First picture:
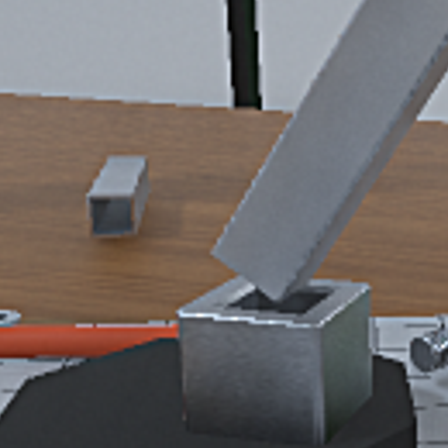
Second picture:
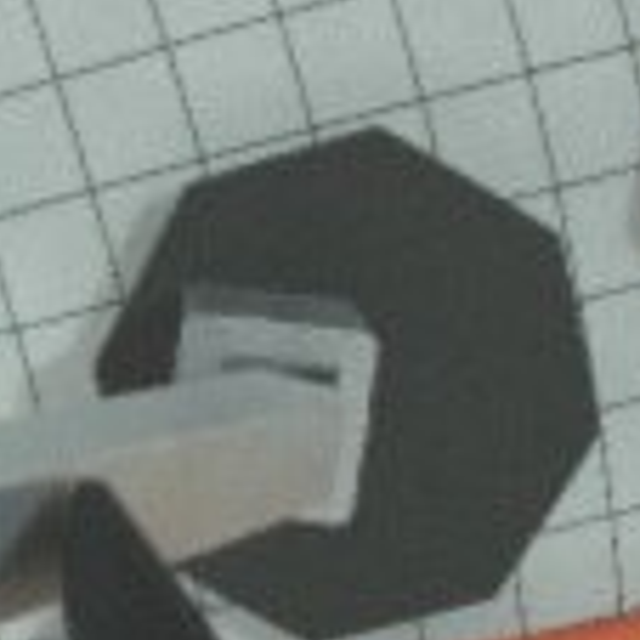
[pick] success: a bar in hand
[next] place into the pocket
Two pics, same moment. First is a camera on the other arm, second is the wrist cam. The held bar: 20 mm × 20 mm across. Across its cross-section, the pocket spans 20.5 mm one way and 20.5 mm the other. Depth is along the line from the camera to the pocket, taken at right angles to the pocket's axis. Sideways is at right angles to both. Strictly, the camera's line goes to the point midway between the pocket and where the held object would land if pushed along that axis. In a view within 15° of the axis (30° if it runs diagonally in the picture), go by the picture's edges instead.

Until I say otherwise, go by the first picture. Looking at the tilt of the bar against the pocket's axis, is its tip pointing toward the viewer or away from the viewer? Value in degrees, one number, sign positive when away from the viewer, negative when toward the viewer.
19
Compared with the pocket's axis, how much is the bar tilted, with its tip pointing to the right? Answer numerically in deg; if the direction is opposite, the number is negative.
-29
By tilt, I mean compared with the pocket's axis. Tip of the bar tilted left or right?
Left
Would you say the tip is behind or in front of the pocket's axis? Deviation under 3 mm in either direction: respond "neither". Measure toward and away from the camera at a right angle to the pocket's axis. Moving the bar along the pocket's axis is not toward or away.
neither
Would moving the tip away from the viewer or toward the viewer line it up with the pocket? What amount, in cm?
0.2 cm toward
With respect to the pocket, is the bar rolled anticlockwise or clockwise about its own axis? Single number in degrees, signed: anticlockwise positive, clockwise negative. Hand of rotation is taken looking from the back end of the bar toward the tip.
0
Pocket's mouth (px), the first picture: [277, 296]
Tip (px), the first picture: [263, 265]
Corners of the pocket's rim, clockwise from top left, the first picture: [218, 305], [257, 282], [333, 288], [299, 312]
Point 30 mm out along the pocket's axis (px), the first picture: [271, 175]
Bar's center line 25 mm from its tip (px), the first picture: [312, 186]
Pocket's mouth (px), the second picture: [270, 421]
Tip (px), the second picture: [291, 435]
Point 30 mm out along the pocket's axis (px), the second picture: [280, 474]
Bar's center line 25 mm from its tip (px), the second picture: [216, 457]
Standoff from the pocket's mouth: 0.8 cm
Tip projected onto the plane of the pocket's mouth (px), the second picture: [288, 423]
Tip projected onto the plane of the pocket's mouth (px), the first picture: [264, 295]
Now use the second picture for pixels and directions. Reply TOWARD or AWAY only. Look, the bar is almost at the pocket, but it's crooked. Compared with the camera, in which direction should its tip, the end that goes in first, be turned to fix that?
TOWARD
